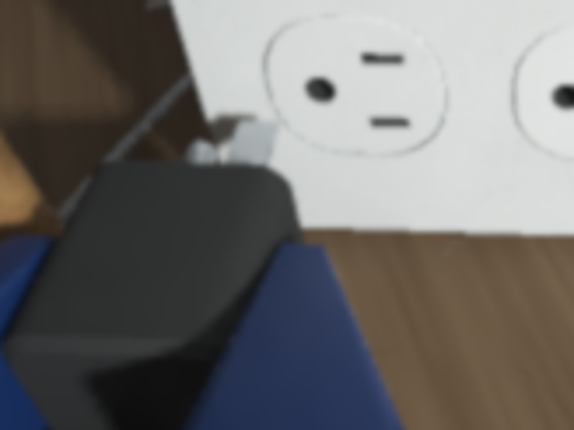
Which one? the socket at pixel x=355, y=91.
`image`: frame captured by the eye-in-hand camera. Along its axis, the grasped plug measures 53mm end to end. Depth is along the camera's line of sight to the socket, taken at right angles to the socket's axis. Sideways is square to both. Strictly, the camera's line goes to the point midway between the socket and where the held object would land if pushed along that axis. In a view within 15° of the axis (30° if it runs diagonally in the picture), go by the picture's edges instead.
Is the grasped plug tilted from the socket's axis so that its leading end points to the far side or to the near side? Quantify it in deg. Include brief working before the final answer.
If it were straight, the grasped plug would be seen about 43° from end-on
It's seen about 43° from end-on
Its tail end leans 43 - 43 = 0°
So: 0 degrees

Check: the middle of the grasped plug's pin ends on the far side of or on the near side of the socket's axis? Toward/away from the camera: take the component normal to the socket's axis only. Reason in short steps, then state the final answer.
Leading end at (238, 152), socket at (355, 91)
Gap along the axis ≈ 7.6 mm
Pushed straight in, it lands at (249, 124)
Its miss has a component of 67.3 px to the far side
Scale that way ≈ 4.58 px/mm
Offset = 67.3 / 4.58 = 14.7 mm
So: far side

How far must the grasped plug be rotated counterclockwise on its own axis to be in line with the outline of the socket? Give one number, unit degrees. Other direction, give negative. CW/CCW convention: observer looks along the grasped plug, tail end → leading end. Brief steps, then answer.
Across its leading end, its midline runs from (190, 150) to (286, 153)
Matched to the socket, that would run from (190, 150) to (286, 153)
So it's rolled about 0°
So: 0

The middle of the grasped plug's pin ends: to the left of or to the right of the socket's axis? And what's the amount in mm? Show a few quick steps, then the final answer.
Leading end at (238, 152), socket at (355, 91)
Gap along the axis ≈ 7.6 mm
Pushed straight in, it lands at (249, 124)
Its miss has a component of 91.5 px left
Scale that way ≈ 6.11 px/mm
Offset = 91.5 / 6.11 = 15.0 mm
So: 15.0 mm left

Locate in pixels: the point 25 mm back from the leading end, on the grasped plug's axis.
(198, 258)

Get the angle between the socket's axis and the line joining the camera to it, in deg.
37

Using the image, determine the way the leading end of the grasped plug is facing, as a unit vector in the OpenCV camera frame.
[0.04, -0.74, 0.67]

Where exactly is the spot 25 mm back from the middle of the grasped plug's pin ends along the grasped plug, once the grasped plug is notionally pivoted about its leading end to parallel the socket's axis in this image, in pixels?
(198, 258)
